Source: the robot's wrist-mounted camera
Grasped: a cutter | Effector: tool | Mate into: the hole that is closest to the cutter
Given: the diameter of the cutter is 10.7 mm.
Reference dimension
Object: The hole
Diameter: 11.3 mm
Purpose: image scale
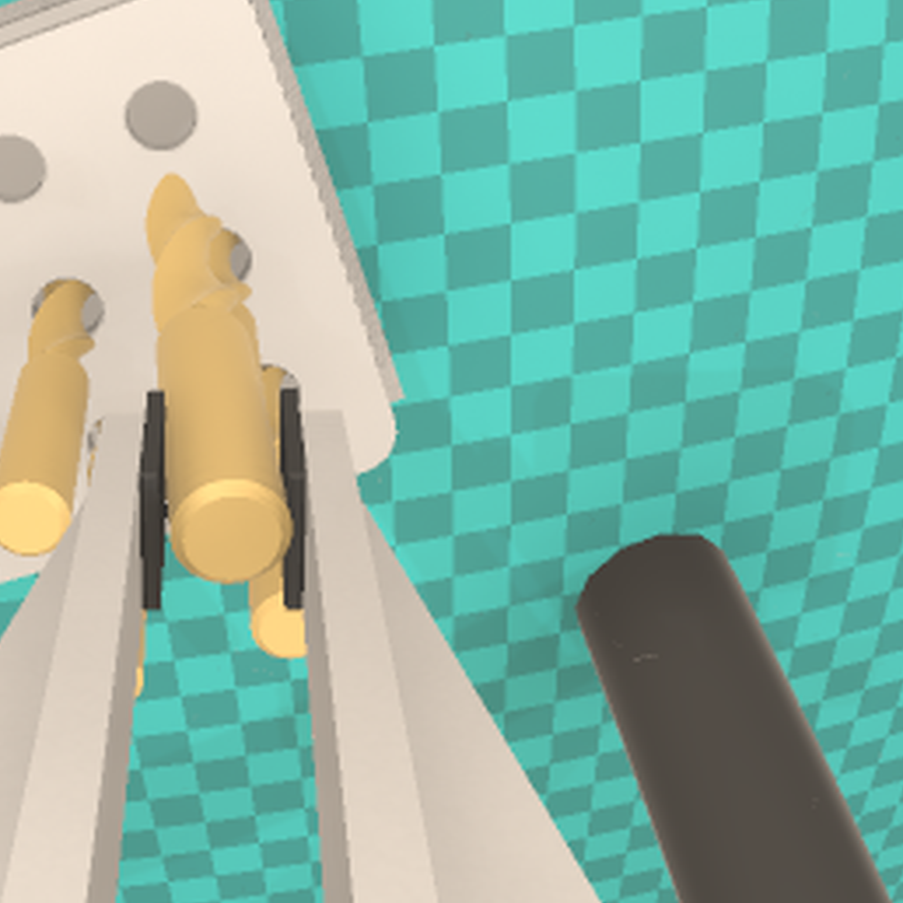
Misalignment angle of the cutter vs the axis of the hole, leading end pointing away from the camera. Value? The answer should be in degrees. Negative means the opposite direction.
0

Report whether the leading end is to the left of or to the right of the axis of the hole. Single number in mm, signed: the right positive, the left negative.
3.3

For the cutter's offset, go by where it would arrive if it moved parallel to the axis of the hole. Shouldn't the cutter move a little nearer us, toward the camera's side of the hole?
Yes

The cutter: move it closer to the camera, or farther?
Closer

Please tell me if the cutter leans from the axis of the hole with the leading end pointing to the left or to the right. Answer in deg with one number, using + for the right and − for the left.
-3

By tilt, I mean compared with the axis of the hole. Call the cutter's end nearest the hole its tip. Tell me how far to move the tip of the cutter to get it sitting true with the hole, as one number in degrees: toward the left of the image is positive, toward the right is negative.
-3°

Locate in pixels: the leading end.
(180, 205)

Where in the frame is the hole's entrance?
(161, 117)

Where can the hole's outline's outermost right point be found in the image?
(196, 118)

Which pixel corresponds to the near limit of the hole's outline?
(161, 83)

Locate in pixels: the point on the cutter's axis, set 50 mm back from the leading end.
(201, 340)

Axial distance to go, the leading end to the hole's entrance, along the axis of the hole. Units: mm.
Hard to tell when looking along the axis: probably 6 to 30 mm. A look from the side would settle it.

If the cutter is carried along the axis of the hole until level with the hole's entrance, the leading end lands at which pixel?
(180, 160)
